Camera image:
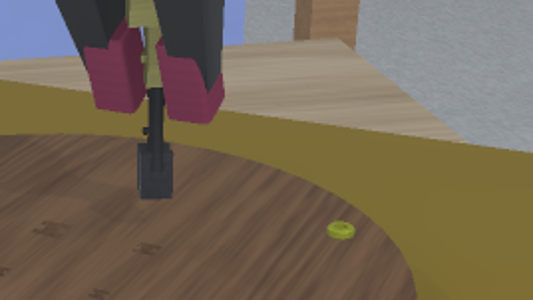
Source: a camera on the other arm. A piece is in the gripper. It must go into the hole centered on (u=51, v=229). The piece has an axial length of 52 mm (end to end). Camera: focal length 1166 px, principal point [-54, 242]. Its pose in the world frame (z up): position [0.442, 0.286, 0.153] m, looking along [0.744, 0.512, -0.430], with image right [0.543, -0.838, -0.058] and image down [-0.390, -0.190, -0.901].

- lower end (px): [154, 193]
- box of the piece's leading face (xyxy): [137, 186, 171, 200]
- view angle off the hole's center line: 65°
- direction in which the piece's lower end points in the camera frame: [0.06, 0.90, 0.43]
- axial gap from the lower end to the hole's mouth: 7 mm
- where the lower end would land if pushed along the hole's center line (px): [153, 229]
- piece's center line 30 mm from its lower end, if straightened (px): [157, 29]
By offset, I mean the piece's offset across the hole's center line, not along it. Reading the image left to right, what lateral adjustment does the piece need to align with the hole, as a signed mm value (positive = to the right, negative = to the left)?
-18 mm
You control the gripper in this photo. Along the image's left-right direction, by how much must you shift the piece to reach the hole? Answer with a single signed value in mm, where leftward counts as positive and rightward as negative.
+18 mm
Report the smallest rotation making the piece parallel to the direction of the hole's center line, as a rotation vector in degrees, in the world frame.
[0, 0, 0]
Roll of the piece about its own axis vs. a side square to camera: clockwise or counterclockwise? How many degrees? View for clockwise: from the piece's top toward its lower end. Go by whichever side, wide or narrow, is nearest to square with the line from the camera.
Unclear from this view: somewhere between 13° clockwise and 17° counterclockwise. I'd look again from closer, or from another side.
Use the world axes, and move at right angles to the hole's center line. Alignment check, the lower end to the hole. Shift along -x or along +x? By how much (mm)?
-x, 8 mm
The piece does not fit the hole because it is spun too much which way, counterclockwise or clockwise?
counterclockwise
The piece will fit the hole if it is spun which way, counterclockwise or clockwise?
clockwise
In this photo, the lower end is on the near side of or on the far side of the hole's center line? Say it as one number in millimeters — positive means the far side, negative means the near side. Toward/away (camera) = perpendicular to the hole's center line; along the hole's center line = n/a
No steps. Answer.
0
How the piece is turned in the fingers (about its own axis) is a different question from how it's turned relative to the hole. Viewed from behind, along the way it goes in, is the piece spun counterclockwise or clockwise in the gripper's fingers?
counterclockwise
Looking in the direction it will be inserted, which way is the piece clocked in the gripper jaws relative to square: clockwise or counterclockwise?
Counterclockwise
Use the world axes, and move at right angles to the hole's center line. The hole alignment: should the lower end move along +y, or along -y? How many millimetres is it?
+y, 17 mm
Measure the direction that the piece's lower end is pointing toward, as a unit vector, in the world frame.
[0.00, 0.00, -1.00]
